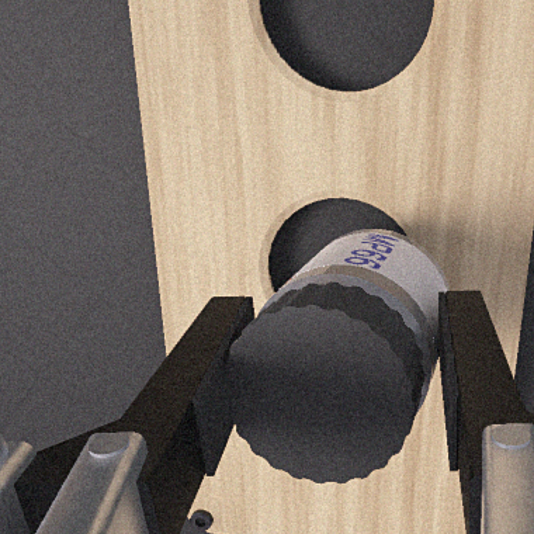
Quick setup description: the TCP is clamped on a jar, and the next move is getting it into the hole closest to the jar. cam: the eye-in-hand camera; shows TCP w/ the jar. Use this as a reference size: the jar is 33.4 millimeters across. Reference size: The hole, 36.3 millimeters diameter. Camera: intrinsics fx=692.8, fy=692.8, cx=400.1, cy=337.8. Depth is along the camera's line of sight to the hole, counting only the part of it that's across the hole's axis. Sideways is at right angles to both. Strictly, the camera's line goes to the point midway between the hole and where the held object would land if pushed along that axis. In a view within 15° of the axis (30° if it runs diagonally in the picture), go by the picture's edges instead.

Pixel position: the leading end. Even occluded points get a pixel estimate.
(378, 299)
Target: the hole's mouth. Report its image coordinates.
(342, 274)
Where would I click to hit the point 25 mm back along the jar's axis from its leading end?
(353, 340)
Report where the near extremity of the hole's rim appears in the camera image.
(367, 204)
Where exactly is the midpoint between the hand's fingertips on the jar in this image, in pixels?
(347, 325)
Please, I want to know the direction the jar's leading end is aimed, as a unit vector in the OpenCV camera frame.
[0.17, -0.37, 0.92]
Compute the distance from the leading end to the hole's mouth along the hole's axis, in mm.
9 mm
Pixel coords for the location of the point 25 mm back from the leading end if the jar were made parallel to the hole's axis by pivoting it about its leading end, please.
(365, 346)
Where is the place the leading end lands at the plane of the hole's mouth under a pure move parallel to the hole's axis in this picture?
(382, 285)
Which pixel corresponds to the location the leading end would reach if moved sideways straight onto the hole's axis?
(335, 287)
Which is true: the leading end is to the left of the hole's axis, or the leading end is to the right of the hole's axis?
Right
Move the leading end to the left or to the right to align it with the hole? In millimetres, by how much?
Left, 10 mm
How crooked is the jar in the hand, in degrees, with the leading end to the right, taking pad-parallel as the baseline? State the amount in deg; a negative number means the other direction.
9
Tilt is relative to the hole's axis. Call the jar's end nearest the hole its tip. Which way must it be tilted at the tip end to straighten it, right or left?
left
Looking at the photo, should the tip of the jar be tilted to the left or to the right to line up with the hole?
To the left.
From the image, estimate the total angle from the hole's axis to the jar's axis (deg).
6 degrees
